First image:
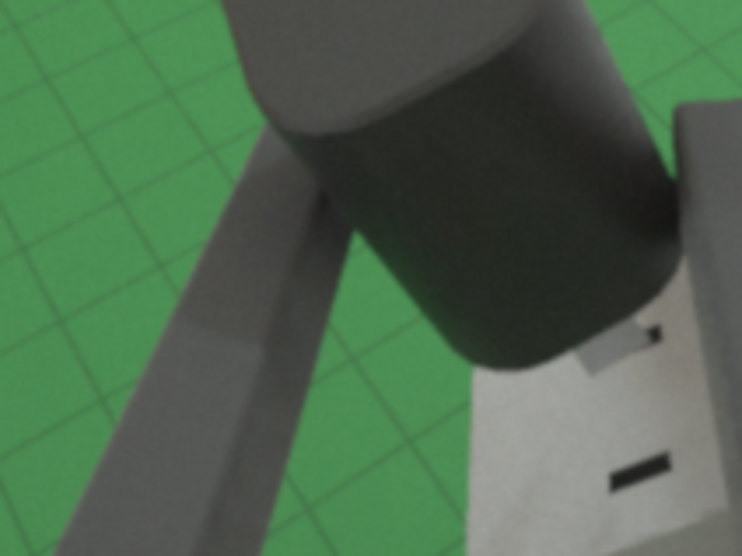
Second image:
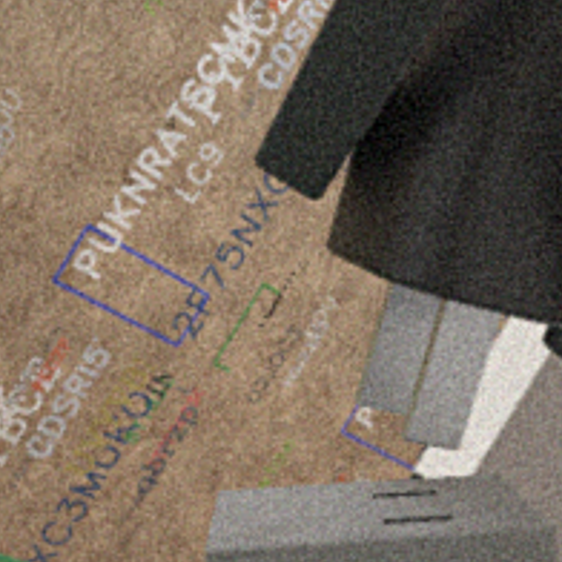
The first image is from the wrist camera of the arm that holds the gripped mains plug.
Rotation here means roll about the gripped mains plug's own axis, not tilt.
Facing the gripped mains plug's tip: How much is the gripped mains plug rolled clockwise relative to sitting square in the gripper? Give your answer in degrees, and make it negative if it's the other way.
20.8
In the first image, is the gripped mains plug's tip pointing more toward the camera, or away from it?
Away
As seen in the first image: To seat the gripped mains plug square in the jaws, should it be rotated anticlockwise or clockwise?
Clockwise
